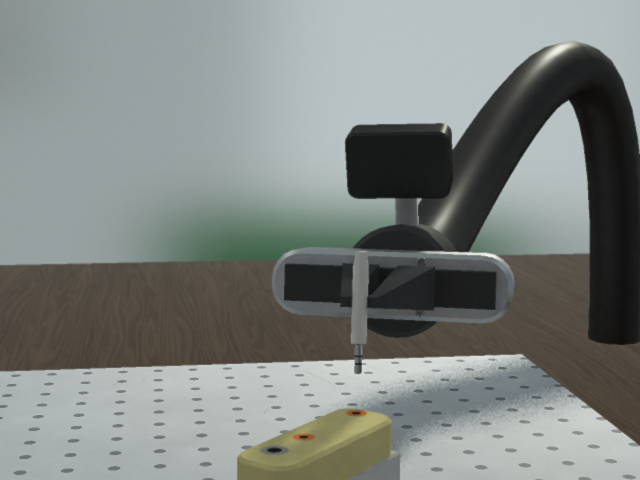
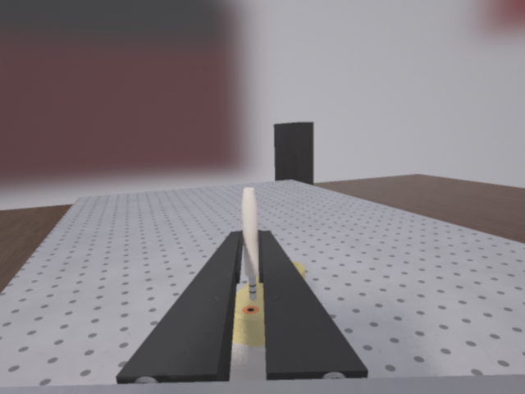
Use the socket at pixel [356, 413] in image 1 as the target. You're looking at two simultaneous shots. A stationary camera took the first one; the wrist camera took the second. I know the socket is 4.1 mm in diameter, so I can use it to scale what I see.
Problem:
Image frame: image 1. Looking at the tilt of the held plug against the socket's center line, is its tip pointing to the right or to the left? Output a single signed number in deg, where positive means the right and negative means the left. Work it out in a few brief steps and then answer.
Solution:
Tip at (357, 373)
50 mm back along its center line: (360, 264)
If it were straight, that would be at (358, 265)
The difference has a component of 2.0 px to the right
At about 2.22 px/mm, that's 2.0 / 2.22 = 0.9 mm
Its tail end leans asin(0.9 / 50) = 1° that way, so its tip points to the left
=> -1
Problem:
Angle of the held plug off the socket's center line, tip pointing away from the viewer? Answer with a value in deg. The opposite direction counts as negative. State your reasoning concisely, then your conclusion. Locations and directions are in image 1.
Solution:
If it were straight, the held plug would be seen about 75° from end-on
It's seen about 81° from end-on
Its tail end leans 81 - 75 = 6° away from the viewer, so its tip points toward the viewer
=> -6
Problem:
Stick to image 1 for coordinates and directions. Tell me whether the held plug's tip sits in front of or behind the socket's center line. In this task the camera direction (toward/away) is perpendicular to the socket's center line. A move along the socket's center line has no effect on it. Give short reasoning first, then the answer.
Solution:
Image 1: tip at (357, 373), socket at (356, 413)
Image 2: tip at (253, 299), socket at (250, 309)
Let g be the gap along the axis, d the offset away from image 1's camera, and s the offset to the right in image 1
s ≈ 0.5 mm
In image 1 it looks 17.7 mm out along the axis: 0.95 g + 0.3 d = 17.7
In image 2 it looks 5.0 mm out along the axis: 0.88 g - 0.47 d - 0.06 s = 5.0
Solving: g = 13.8 mm, d = 15.2 mm
=> Behind
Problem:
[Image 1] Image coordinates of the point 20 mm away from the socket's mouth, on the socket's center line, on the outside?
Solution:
(356, 369)
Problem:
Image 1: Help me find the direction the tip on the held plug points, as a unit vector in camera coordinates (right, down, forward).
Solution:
[-0.03, 1.00, 0.04]
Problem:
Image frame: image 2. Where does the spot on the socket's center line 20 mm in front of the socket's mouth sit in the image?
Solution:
(249, 274)
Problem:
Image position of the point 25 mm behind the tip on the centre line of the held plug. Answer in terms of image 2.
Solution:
(251, 252)
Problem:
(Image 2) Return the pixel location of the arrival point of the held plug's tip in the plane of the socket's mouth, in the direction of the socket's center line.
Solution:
(253, 324)
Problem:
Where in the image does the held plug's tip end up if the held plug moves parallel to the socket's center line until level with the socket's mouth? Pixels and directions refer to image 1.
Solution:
(357, 403)
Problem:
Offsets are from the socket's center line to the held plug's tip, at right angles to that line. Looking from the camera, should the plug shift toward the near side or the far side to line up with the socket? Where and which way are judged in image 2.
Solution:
Far side
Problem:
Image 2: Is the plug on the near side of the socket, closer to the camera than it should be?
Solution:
Yes
